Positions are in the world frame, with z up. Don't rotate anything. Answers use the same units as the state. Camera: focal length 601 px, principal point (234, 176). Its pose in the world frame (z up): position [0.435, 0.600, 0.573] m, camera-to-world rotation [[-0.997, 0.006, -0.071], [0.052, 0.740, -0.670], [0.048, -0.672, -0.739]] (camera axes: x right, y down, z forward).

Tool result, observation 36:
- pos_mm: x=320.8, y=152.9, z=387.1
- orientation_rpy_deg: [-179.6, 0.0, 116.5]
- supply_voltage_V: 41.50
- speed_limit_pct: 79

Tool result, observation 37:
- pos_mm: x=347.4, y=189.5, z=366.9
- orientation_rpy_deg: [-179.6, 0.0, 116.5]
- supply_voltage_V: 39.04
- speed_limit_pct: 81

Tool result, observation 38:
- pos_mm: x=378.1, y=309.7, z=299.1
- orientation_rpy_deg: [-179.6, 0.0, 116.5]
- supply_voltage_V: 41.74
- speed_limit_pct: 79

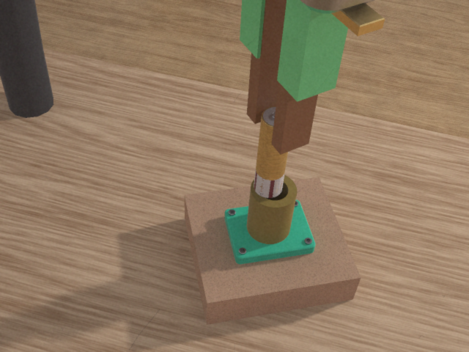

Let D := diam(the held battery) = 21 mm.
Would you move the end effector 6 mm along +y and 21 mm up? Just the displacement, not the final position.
x=0.0, y=6.0, z=21.0
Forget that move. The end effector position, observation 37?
x=347.4, y=189.5, z=366.9
